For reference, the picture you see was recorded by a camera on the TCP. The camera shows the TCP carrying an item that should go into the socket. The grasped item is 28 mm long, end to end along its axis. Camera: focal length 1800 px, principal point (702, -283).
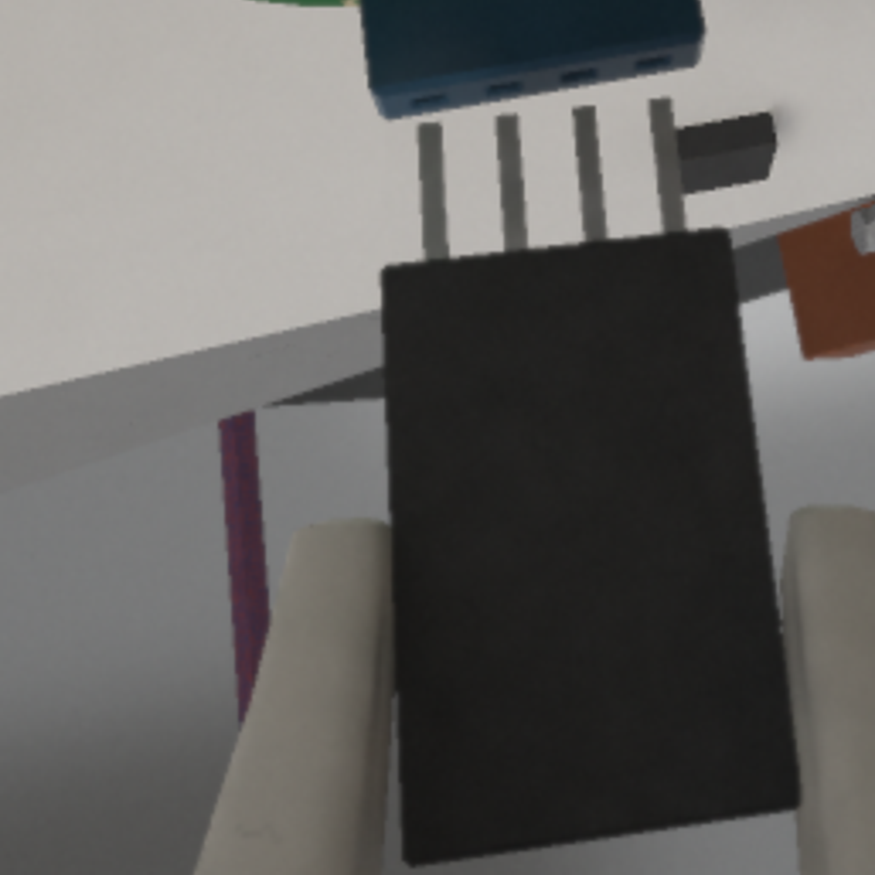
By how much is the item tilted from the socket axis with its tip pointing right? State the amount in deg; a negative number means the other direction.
4
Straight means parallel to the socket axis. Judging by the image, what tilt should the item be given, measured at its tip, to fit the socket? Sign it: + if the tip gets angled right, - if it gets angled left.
-4°
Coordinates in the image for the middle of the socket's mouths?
(542, 82)
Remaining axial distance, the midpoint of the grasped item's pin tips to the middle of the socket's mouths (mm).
2 mm
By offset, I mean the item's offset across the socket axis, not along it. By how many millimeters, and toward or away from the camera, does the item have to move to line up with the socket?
1 mm away from the camera.
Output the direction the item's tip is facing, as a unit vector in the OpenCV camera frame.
[-0.12, -0.87, 0.47]
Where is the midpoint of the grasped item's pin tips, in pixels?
(545, 113)
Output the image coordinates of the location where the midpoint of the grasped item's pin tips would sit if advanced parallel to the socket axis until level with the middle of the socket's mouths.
(539, 77)
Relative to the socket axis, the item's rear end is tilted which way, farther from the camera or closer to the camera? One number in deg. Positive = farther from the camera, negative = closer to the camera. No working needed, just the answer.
-2
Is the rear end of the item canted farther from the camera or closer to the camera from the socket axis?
Closer
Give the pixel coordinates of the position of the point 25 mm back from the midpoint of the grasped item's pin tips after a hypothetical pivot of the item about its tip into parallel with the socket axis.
(640, 729)
